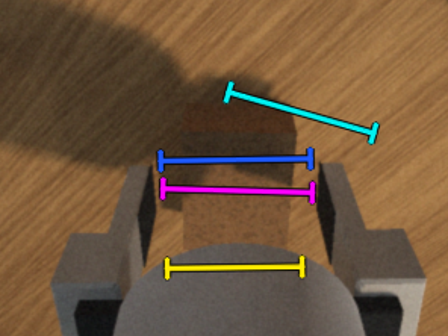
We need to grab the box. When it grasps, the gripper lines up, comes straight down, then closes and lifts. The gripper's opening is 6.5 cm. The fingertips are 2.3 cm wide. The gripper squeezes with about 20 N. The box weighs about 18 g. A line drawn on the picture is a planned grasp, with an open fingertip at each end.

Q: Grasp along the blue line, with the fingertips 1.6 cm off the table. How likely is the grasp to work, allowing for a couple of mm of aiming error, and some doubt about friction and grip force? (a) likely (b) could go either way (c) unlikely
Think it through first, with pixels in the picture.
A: Open fingertips: (160, 161) and (310, 158)
Way in: clear.
The fingers overlap it by 0.9 cm from their tips.
Width at the pads: 4.7 cm
Once gripped, the pads press on it head-on.
Weight: about 18 g
Center of mass: (236, 177), 1.2 cm horizontally from the middle of where it's gripped
The pads can hold that.
Answer: a
